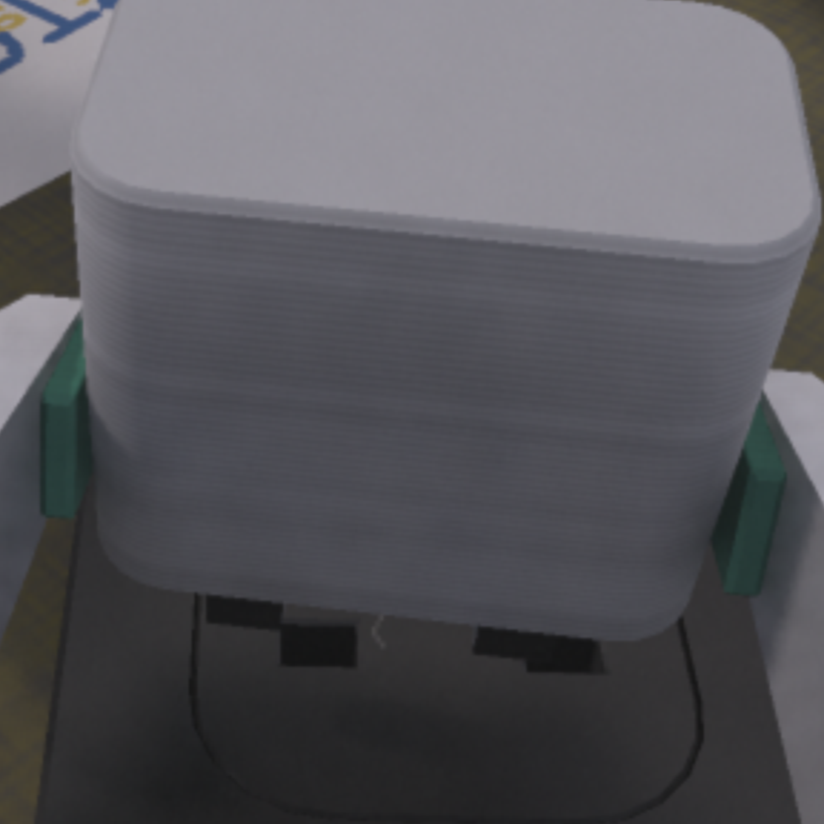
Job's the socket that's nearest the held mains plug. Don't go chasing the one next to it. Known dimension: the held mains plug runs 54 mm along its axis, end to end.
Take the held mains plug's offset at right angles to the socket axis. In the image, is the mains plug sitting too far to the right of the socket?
No
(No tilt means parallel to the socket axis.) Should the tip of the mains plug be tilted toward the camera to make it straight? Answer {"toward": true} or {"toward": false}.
{"toward": true}
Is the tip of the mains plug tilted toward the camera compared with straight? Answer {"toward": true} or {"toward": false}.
{"toward": false}
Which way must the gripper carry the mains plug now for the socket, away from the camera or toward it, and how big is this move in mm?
Away from the camera, 6.9 mm.
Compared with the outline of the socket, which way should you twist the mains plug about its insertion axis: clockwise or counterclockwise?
Twist it counterclockwise.
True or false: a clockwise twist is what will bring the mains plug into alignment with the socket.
False
